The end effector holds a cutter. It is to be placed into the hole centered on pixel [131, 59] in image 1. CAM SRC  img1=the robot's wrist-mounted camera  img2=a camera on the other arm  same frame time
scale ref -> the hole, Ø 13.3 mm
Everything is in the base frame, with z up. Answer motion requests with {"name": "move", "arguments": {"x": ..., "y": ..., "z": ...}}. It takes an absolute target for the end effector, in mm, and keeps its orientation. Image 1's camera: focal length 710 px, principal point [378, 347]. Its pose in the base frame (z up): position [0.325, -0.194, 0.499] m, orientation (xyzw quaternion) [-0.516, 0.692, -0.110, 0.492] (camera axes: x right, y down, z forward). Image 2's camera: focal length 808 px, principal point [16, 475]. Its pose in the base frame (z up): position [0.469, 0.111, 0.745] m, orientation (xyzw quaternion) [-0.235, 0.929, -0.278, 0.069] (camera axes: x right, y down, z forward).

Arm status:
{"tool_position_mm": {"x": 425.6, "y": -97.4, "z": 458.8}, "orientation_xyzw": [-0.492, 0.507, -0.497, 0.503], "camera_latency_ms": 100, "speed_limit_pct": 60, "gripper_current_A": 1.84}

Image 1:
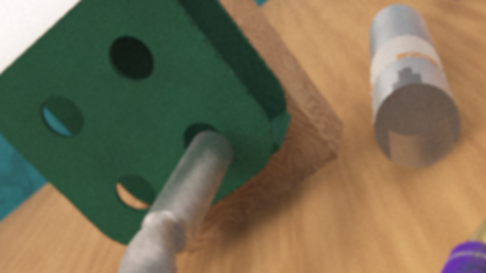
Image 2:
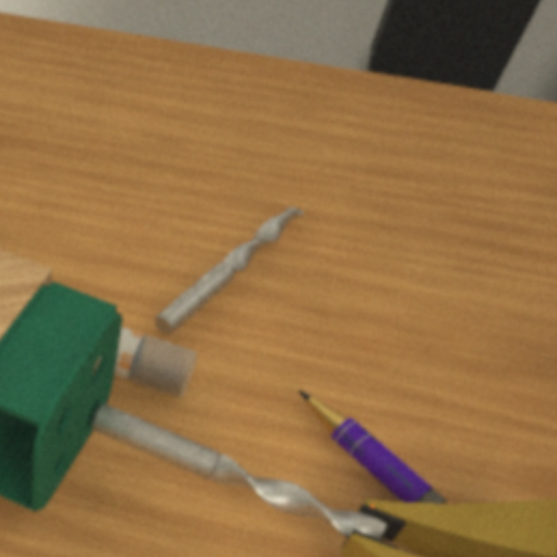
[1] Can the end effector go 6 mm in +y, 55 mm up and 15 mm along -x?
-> {"name": "move", "arguments": {"x": 410.6, "y": -91.4, "z": 513.8}}
